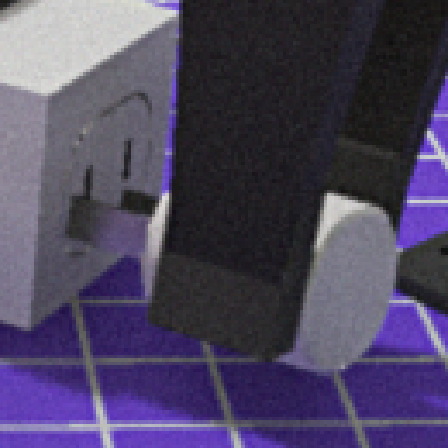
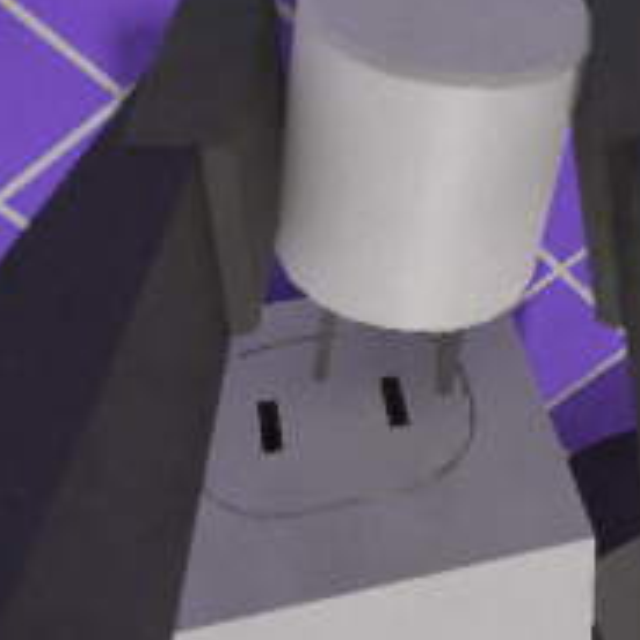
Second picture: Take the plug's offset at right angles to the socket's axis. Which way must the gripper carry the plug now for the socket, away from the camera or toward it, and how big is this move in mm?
Toward the camera, 4.0 mm.

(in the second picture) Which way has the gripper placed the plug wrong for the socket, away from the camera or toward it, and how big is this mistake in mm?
Away from the camera, 4.0 mm.

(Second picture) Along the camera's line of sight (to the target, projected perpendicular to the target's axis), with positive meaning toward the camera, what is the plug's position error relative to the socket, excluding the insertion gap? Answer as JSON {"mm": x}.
{"mm": -4.0}

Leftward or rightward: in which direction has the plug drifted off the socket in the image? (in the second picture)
Rightward

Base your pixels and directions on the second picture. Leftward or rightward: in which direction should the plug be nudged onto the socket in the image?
Leftward

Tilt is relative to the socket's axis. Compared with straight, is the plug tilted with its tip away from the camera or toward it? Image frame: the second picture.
It's tilted with its tip away from the camera.

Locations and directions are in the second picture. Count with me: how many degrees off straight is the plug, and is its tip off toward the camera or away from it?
4 degrees, away from the camera.

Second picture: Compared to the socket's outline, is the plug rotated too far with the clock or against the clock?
with

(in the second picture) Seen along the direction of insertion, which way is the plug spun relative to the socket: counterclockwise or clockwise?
It's spun clockwise.

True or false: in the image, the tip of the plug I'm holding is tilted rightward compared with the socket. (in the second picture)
False

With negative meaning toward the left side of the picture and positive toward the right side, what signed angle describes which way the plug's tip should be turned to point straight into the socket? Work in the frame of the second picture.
+10°
